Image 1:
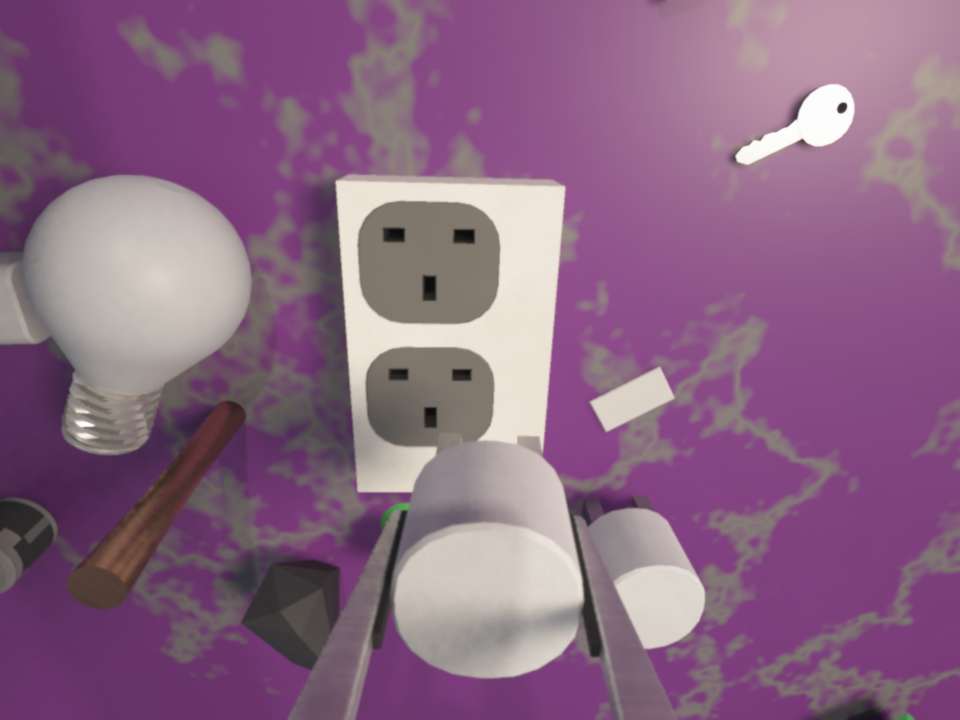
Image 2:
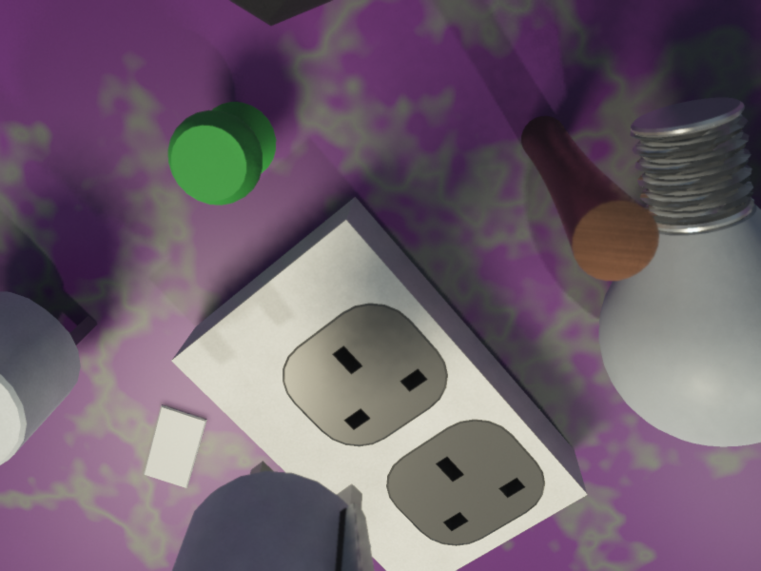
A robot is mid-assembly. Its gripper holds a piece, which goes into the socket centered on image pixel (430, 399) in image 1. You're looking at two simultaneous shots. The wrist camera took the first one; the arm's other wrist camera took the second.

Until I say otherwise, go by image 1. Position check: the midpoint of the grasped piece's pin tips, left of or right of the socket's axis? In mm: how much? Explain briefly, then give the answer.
Tip at [488, 468], socket at [430, 399]
Gap along the axis ≈ 40.5 mm
Pushed straight in, it lands at [481, 403]
Its miss has a component of 50.7 px right
Scale that way ≈ 2.8 px/mm
Offset = 50.7 / 2.8 = 18.1 mm
Answer: 18.1 mm right
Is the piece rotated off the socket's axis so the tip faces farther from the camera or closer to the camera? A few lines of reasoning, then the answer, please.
If it were straight, the piece would be seen about 34° from end-on
It's seen about 32° from end-on
Its rear end leans 34 - 32 = 2° closer to the camera, so its tip points farther from the camera
Answer: farther
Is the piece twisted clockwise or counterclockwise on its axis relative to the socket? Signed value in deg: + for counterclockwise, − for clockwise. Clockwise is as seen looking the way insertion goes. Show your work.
Across its tip, its midline runs from [439, 466] to [536, 470]
Matched to the socket, that would run from [439, 466] to [536, 470]
So it's rolled about 0°
Answer: 0
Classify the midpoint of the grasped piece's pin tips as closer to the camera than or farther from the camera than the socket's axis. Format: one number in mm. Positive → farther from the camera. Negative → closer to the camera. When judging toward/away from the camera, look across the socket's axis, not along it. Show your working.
Image 1: tip at [488, 468], socket at [430, 399]
Image 2: tip at [289, 493], socket at [364, 378]
Let g be the gap along the axis, d the offset away from image 1's camera, and s the offset to the right in image 1
s ≈ 18.1 mm
In image 1 it looks 18.9 mm out along the axis: 0.46 g + 0.89 d - 0.09 s = 18.9
In image 2 it looks 31.5 mm out along the axis: 0.51 g - 0.54 d + 0.68 s = 31.5
Solving: g = 40.1 mm, d = 2.3 mm
Answer: 2.3
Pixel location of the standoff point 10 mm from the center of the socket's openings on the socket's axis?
[429, 412]
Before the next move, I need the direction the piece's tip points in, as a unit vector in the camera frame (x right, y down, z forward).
[0.02, -0.36, 0.93]
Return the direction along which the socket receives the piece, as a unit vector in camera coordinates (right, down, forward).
[-0.05, -0.39, 0.92]
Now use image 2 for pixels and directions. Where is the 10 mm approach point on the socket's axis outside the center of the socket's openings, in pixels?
[360, 395]
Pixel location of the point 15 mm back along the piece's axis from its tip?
[281, 534]
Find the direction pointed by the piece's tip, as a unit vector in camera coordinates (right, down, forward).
[0.00, -0.36, 0.93]
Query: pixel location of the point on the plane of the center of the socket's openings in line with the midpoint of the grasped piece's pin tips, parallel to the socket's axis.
[314, 406]
